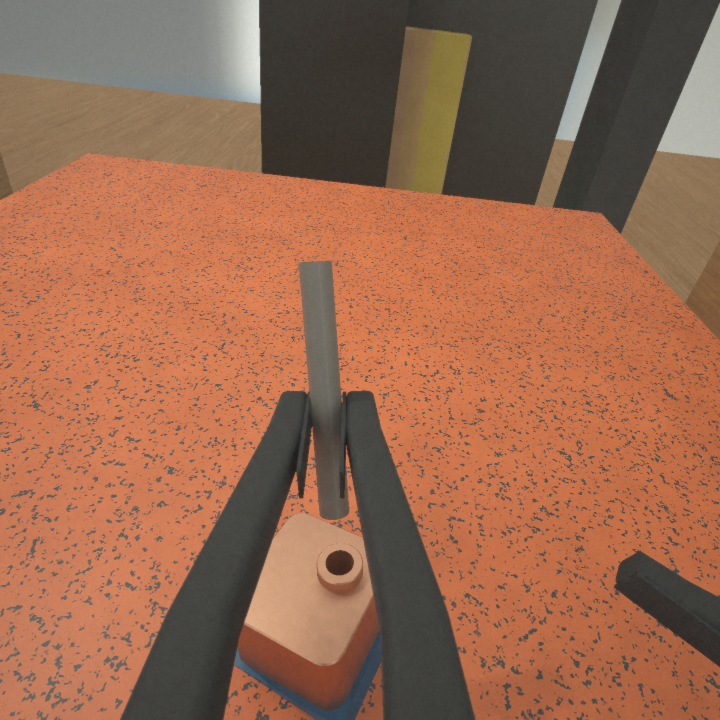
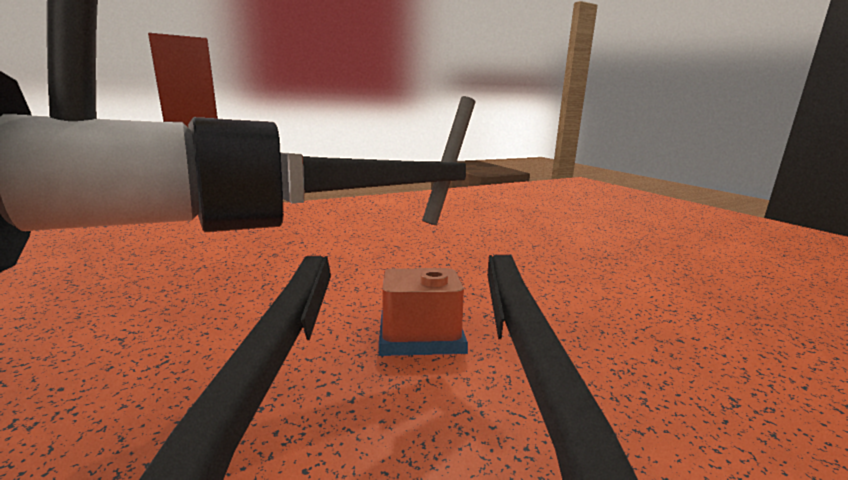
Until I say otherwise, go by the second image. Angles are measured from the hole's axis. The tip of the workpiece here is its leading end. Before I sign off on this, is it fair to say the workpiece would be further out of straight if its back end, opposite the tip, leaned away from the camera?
Yes
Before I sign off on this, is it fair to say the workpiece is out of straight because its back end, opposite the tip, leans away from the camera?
Yes
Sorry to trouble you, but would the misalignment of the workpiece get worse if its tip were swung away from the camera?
No
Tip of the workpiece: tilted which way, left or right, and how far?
16° to the left
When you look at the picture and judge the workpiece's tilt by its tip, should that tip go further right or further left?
The tip should go further right.
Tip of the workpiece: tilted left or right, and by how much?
Left by 16°
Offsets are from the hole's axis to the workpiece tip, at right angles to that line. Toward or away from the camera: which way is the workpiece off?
Toward the camera
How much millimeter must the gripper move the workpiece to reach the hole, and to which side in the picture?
4 mm to the right
